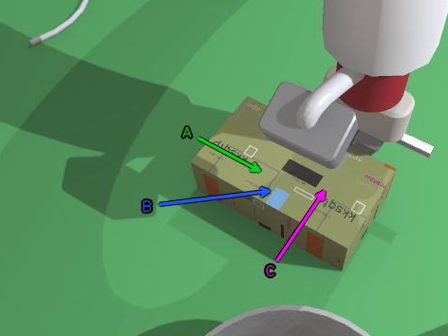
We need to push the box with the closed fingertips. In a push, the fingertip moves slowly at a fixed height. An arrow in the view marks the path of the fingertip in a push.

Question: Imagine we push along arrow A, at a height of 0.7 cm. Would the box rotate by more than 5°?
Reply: No
